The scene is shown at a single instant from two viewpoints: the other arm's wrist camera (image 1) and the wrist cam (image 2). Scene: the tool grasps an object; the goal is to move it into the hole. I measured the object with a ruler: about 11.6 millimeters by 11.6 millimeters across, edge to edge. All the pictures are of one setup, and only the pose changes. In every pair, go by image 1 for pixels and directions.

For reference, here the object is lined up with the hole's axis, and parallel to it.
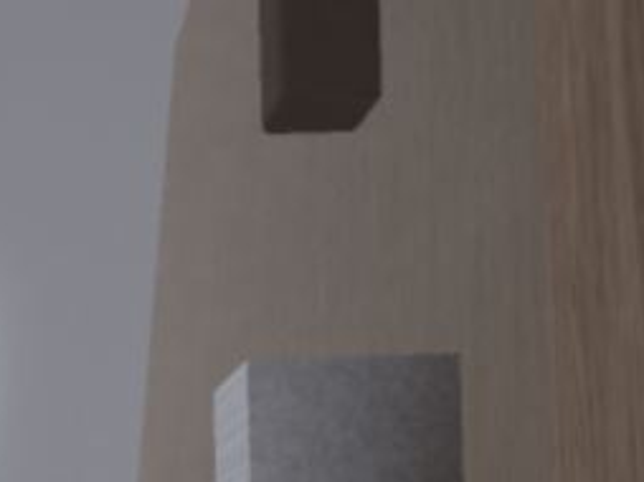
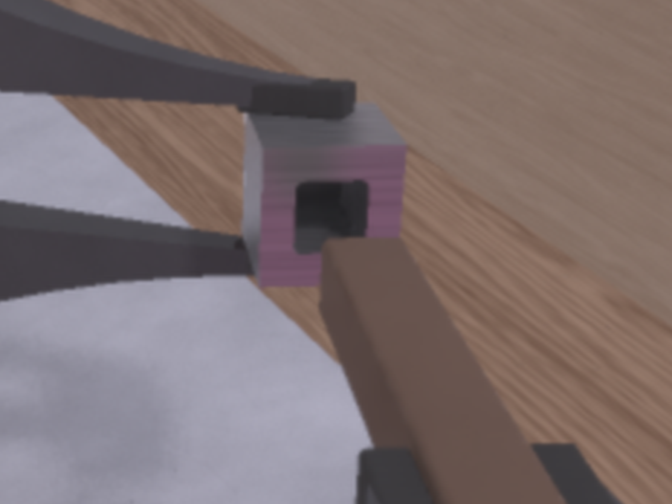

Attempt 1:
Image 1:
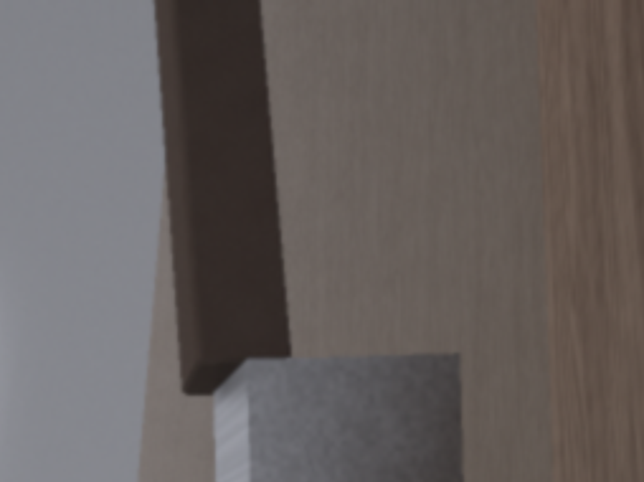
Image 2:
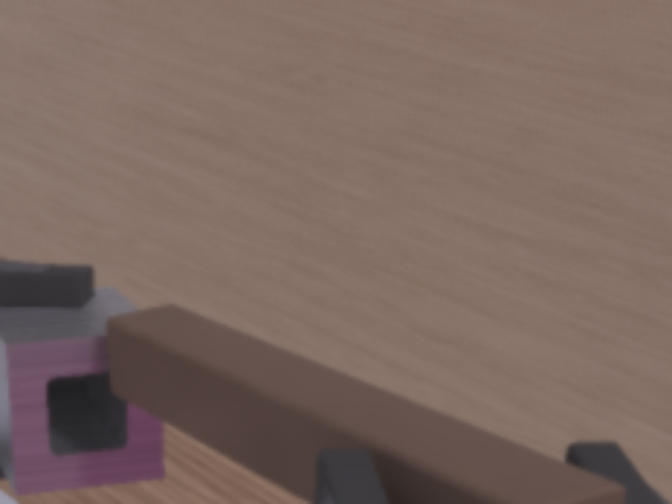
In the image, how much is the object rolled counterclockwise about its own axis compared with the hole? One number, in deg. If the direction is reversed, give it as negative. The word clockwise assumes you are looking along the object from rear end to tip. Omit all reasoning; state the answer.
3
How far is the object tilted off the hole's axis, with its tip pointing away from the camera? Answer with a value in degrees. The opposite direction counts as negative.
-11
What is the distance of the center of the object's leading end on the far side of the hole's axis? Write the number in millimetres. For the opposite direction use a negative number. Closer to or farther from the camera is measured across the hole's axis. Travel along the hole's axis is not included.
6.3
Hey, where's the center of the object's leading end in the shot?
[235, 379]
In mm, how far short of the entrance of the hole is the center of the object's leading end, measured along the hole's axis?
1.2 mm

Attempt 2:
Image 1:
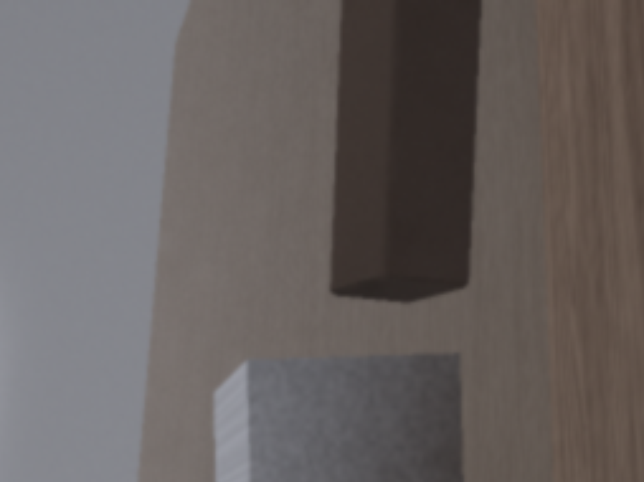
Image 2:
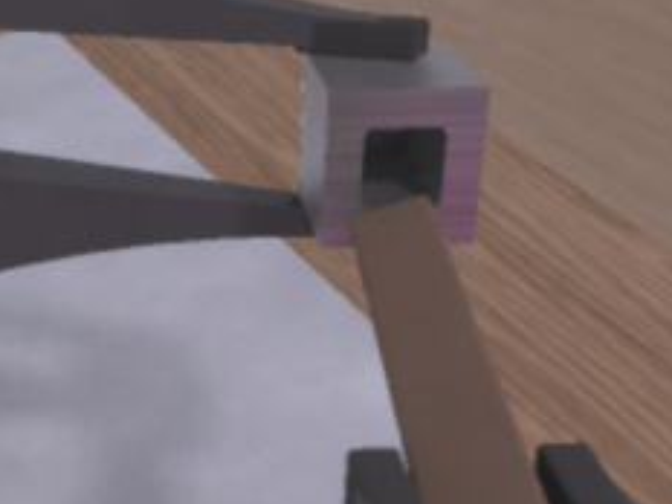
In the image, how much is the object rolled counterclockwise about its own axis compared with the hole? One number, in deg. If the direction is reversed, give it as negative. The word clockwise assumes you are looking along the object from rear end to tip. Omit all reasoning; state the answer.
20
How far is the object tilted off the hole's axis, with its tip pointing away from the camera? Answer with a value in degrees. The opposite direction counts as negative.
2
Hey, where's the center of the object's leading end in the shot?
[398, 291]
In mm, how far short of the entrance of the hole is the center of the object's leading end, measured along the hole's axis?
9.0 mm

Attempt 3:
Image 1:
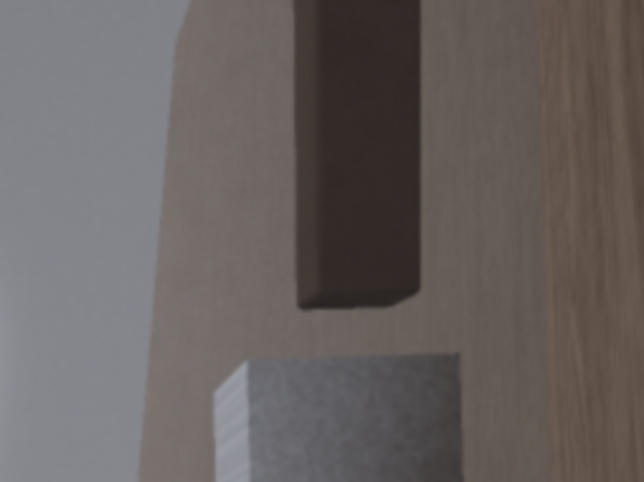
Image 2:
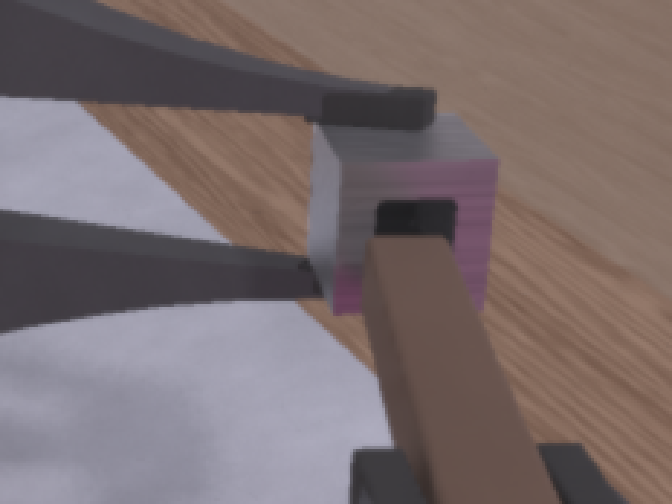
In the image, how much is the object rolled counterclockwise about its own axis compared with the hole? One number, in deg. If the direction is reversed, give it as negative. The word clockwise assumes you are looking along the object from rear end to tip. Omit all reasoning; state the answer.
0
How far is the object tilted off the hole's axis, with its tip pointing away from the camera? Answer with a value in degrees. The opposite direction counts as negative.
4
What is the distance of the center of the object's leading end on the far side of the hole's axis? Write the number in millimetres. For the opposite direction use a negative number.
-1.9
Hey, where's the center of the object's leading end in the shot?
[356, 302]
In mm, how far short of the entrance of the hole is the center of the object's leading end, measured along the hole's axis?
7.7 mm
